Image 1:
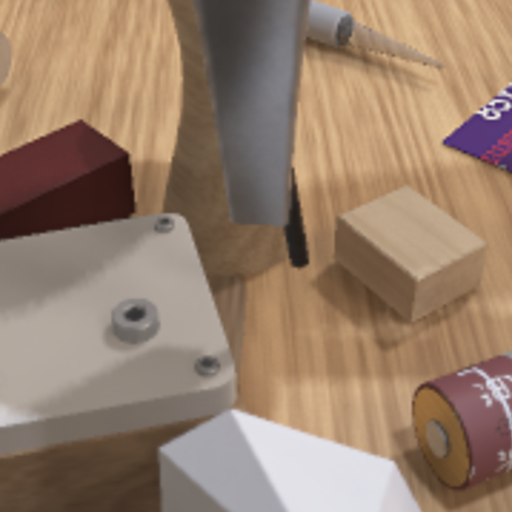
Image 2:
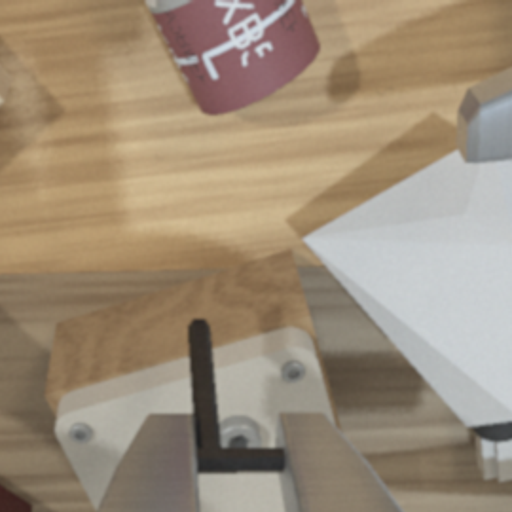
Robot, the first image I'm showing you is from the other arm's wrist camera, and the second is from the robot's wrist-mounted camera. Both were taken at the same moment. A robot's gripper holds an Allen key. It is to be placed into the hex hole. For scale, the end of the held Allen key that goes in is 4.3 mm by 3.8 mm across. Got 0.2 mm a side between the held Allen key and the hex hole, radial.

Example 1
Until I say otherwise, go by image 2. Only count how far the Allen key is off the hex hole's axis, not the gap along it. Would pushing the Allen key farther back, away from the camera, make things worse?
No
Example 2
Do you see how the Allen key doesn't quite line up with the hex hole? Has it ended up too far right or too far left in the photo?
It's ended up too far left.
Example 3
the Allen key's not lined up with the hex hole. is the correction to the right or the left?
to the right
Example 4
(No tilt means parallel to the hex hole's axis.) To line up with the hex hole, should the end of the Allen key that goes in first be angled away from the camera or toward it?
away
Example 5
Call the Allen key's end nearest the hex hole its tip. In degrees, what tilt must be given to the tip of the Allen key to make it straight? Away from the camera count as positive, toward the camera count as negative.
+9°
